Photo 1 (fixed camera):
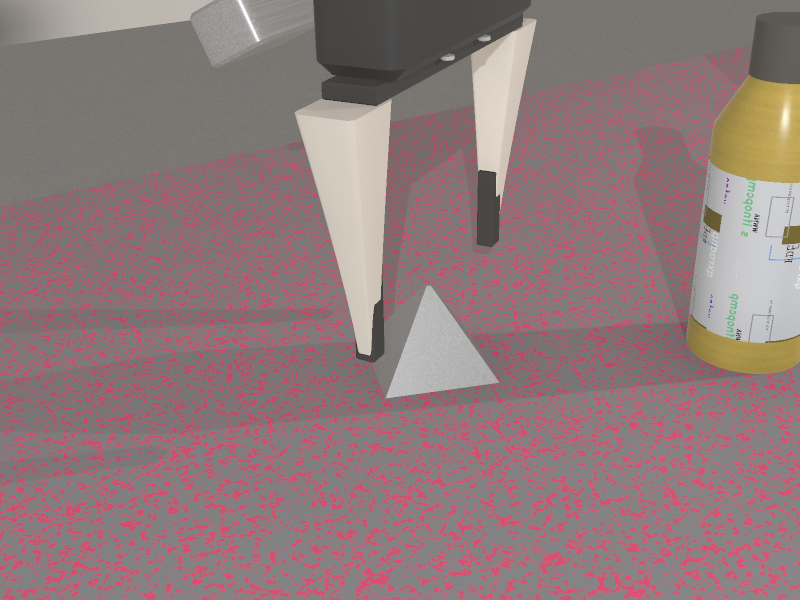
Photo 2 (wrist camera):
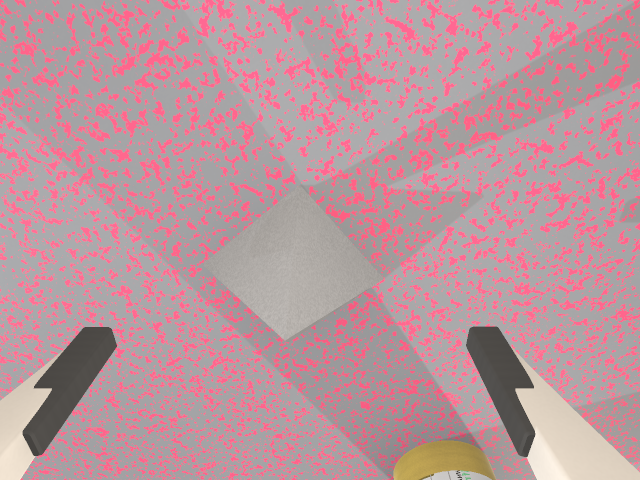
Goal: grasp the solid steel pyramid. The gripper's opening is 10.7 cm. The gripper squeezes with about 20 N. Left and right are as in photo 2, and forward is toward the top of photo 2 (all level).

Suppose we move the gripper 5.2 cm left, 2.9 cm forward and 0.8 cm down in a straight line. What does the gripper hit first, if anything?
Nothing
